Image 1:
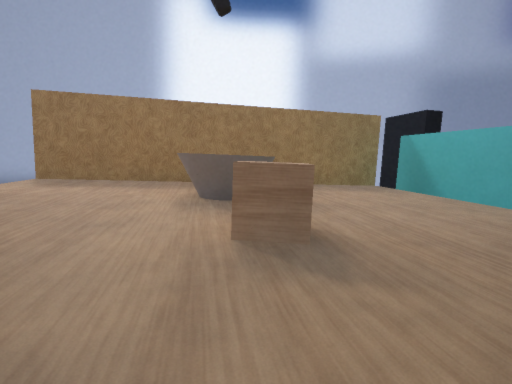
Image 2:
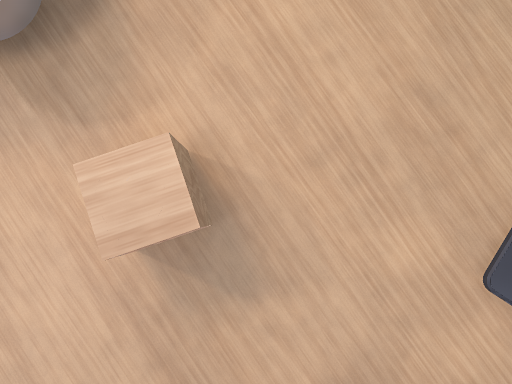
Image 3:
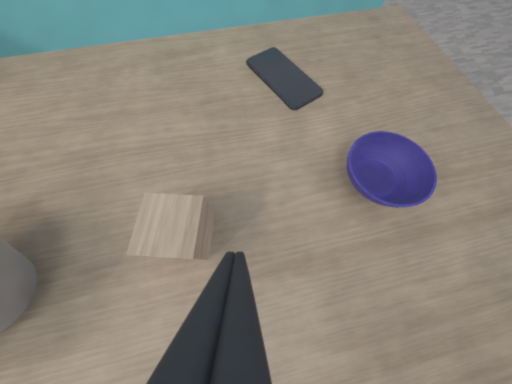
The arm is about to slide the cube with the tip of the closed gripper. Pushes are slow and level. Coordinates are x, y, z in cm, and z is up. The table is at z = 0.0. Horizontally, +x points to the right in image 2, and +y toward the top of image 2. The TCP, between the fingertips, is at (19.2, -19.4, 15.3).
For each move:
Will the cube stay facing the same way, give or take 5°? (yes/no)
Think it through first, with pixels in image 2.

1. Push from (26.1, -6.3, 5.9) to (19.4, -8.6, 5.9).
Center of mass: (151, 198)
Path: (240, 130) to (138, 165)
Looking along the push, its line passes 1.9 cm right of the center of mass.
Pushing on the right turns it counterclockwise.
Answer: no
